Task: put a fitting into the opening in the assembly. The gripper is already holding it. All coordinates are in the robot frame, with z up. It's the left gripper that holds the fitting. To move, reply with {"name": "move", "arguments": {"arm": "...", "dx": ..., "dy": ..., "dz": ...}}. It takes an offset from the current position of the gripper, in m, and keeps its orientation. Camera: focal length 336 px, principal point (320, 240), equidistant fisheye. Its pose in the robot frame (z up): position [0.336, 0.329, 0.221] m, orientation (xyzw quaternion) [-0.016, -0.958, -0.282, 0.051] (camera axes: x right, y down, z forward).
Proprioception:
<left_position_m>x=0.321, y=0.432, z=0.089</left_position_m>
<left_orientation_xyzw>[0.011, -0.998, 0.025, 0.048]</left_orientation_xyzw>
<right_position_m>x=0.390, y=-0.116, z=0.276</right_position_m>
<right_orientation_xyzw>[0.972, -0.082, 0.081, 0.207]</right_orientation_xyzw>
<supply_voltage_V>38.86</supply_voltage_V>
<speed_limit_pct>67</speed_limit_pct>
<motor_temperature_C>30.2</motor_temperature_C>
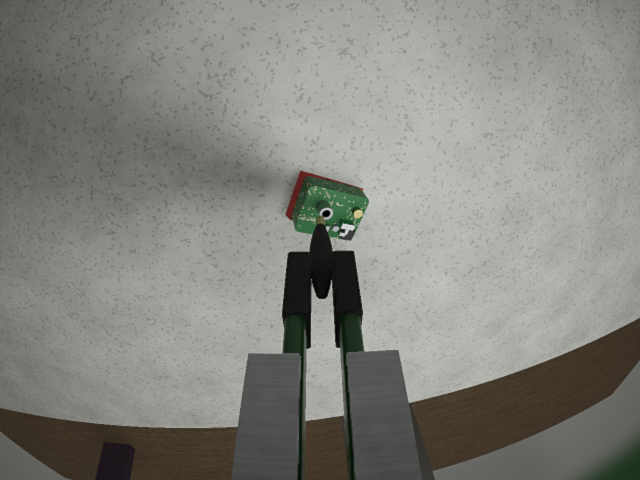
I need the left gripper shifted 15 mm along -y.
{"name": "move", "arguments": {"arm": "left", "dx": 0.000, "dy": -0.015, "dz": 0.000}}
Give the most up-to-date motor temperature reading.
30.2 C
